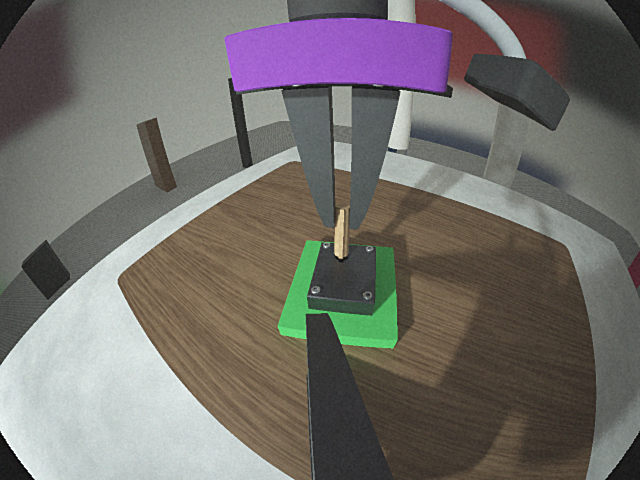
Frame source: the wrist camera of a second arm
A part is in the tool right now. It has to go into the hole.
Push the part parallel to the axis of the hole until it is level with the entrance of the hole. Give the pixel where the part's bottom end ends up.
[341, 254]
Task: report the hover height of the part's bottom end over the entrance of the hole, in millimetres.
1.1 mm
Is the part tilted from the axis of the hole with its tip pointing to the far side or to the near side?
near side
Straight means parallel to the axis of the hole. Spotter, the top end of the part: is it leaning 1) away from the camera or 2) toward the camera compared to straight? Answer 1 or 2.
1
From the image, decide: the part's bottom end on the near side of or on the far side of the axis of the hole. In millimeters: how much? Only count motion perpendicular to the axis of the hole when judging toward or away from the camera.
far side, 0.9 mm
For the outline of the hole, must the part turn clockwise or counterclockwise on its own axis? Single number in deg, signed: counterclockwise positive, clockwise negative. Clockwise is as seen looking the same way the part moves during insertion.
-1
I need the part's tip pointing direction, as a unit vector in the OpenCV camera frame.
[0.02, 0.87, 0.49]
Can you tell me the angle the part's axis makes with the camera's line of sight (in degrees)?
57 degrees
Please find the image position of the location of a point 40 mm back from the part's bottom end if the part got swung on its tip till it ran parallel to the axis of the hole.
[342, 211]
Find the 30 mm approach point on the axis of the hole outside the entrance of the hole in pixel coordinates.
[342, 225]
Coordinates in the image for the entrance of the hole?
[342, 255]
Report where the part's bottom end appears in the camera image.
[341, 253]
